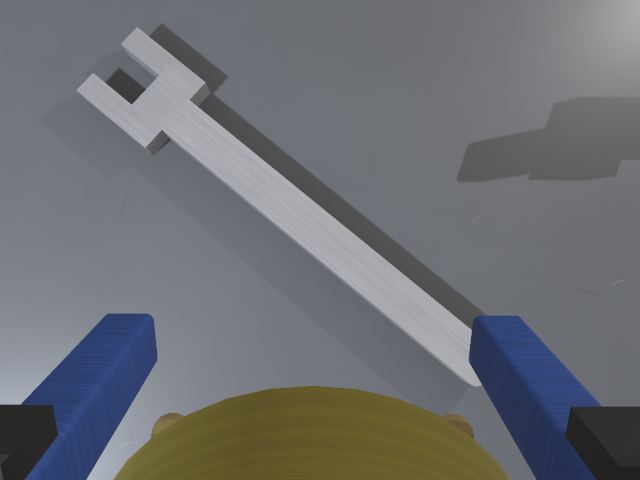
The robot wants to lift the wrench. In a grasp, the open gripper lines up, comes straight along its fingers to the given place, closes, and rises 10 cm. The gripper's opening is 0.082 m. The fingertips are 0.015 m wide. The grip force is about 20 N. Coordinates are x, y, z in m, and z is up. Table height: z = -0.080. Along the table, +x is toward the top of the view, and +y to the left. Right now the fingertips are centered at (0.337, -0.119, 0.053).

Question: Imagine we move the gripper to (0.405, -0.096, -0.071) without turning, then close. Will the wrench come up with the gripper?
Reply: No.
